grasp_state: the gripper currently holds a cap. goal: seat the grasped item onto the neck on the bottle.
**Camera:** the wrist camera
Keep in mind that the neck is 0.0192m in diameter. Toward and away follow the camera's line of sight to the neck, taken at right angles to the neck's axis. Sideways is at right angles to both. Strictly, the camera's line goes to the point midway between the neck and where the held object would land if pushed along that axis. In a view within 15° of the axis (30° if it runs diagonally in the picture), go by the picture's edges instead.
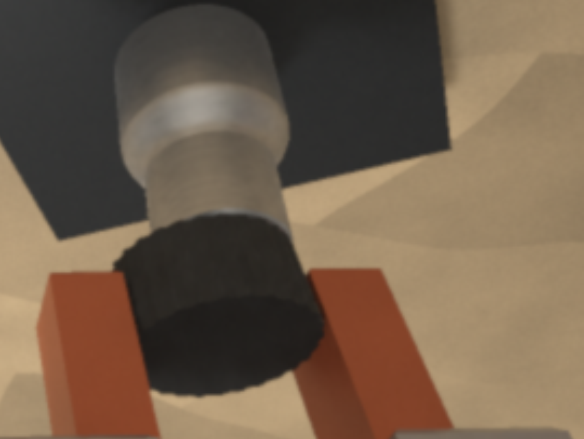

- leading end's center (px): (198, 271)
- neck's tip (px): (222, 254)
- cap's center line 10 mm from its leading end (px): (217, 333)
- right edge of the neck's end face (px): (294, 245)
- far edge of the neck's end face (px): (227, 292)
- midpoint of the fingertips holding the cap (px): (200, 294)
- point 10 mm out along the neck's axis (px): (232, 311)
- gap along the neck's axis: 6.5 mm
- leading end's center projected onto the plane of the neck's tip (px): (193, 234)
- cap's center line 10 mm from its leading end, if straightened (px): (207, 333)
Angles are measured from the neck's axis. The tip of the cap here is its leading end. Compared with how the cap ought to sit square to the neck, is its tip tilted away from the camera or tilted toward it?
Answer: Toward it
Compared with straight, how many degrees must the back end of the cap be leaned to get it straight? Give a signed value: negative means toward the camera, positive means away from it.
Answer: -3.0°
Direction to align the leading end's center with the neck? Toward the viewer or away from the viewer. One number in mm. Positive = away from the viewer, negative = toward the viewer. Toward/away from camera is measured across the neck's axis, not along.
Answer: 5.4
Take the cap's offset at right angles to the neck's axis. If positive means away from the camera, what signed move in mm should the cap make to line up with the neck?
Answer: +5.4 mm
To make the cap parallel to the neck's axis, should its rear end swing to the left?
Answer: yes
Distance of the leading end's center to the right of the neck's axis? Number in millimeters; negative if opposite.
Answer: -3.4
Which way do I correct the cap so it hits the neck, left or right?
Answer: right
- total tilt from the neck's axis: 7.3 degrees
